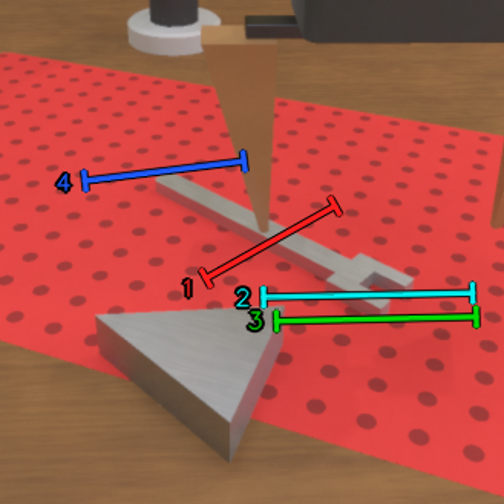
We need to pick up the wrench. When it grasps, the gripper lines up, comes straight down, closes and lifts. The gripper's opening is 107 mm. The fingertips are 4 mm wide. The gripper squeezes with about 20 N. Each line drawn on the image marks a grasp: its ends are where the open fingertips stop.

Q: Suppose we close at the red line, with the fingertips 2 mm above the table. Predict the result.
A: It's held firmly, and lifts cleanly.
